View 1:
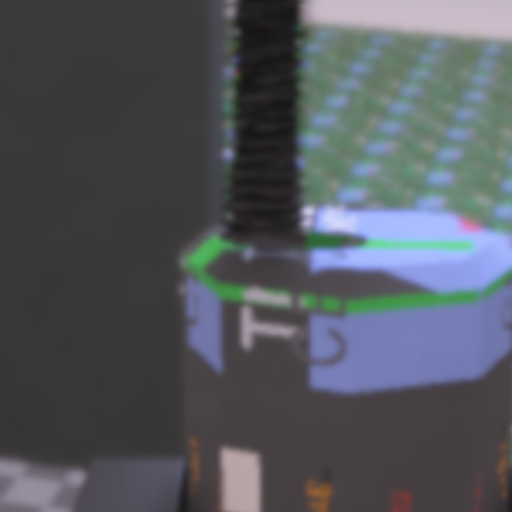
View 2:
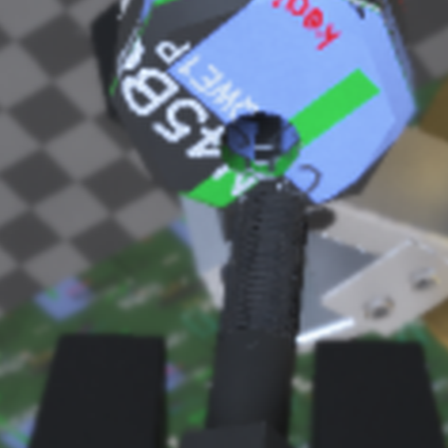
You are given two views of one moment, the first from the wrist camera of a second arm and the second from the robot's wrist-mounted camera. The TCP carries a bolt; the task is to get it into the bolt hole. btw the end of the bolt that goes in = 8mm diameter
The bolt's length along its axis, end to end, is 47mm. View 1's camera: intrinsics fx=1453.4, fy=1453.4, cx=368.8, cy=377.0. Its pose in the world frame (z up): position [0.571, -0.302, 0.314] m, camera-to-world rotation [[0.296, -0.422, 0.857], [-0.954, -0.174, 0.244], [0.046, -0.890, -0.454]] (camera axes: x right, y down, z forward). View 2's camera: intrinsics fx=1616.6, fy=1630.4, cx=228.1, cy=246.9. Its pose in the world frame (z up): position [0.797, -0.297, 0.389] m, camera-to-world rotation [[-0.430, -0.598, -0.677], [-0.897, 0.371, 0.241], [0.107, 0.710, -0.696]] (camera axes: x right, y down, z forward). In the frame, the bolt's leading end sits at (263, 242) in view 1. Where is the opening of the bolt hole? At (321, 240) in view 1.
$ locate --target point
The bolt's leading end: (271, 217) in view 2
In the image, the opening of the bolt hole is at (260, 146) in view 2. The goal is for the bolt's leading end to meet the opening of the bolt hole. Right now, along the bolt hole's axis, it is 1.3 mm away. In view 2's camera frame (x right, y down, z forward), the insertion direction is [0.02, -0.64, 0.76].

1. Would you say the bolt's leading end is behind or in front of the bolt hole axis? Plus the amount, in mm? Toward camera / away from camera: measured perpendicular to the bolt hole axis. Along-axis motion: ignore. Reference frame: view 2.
Behind, 8 mm
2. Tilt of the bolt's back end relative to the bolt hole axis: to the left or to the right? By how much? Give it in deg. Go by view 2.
Left, 3.8°
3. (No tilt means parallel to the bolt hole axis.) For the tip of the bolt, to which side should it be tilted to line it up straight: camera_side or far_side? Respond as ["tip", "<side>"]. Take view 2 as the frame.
["tip", "camera_side"]
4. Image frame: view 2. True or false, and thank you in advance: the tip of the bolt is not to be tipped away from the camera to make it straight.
True
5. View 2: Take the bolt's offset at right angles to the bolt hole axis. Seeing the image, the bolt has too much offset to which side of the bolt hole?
The right
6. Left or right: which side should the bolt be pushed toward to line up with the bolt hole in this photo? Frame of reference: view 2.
left
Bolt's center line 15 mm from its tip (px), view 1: (267, 63)
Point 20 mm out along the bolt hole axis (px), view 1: (322, 13)
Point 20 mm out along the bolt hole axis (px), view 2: (258, 272)
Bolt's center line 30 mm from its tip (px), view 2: (250, 397)
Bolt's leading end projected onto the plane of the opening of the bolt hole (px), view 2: (271, 209)
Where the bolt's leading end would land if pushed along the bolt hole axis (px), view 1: (263, 257)
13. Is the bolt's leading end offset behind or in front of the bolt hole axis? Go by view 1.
In front
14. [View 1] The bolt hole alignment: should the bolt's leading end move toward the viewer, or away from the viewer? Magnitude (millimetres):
Away, 7 mm
